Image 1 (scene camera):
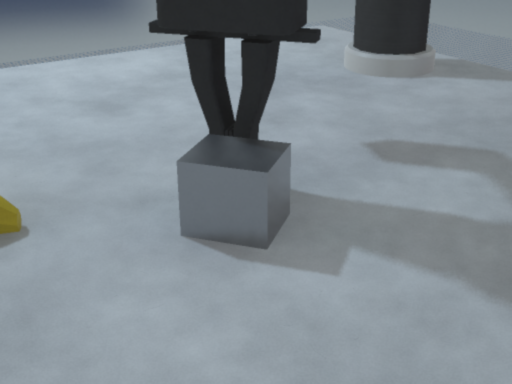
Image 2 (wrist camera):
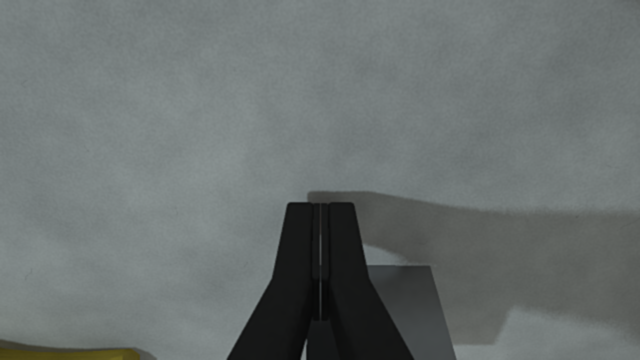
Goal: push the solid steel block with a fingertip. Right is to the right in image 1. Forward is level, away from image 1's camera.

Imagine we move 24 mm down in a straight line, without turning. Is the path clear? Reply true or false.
false
